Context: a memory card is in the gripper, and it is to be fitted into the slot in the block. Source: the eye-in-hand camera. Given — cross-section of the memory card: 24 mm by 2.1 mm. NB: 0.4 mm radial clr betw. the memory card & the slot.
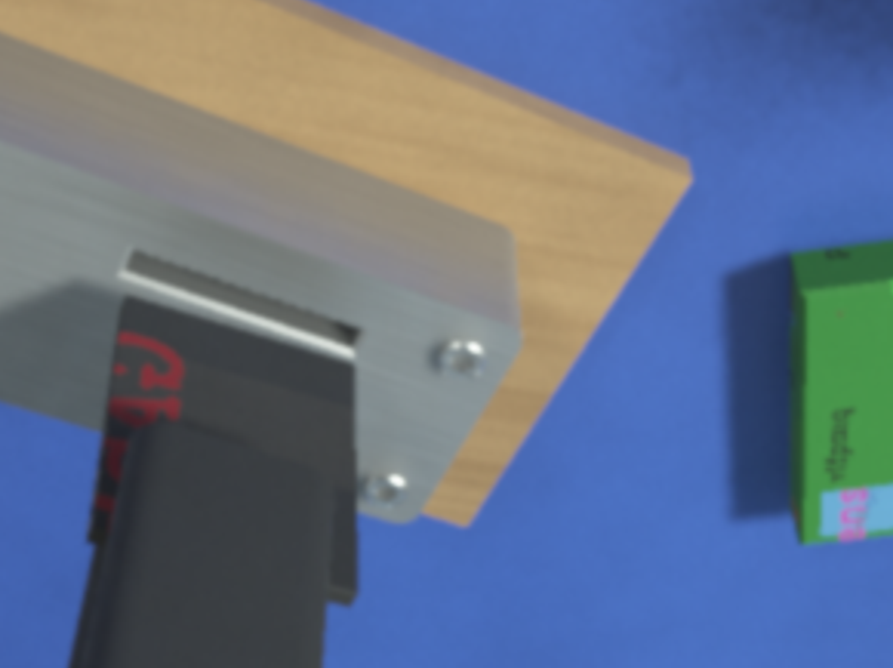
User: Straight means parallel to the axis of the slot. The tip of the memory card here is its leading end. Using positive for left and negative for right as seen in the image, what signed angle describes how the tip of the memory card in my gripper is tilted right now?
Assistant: 3°

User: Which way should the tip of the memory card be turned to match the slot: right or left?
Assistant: Right

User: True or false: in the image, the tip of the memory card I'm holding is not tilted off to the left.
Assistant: False
